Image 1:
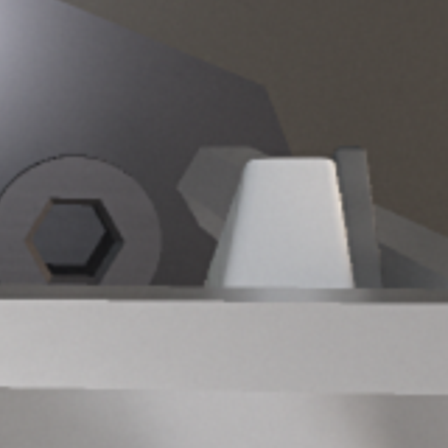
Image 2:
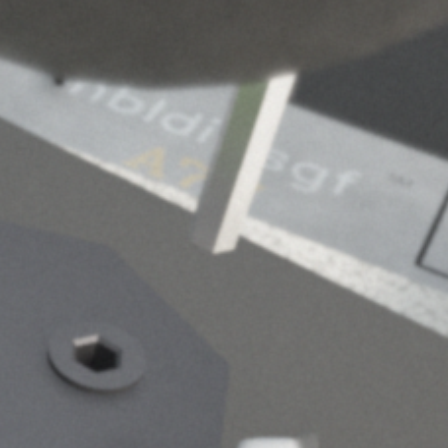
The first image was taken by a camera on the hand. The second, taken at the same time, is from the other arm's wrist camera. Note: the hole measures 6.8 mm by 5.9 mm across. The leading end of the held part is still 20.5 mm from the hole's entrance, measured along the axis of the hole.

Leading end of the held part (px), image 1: (223, 185)
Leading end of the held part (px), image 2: (210, 240)
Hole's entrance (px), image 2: (97, 353)
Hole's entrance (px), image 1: (74, 241)
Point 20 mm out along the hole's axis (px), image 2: (130, 239)
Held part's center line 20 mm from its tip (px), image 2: (256, 101)
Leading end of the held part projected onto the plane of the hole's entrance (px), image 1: (176, 161)
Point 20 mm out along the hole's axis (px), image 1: (102, 277)
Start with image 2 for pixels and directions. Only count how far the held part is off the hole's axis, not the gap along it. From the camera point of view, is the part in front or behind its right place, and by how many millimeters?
Behind, 4 mm
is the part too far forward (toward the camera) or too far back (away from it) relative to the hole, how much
too far back, 4 mm
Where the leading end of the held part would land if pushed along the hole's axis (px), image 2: (169, 357)
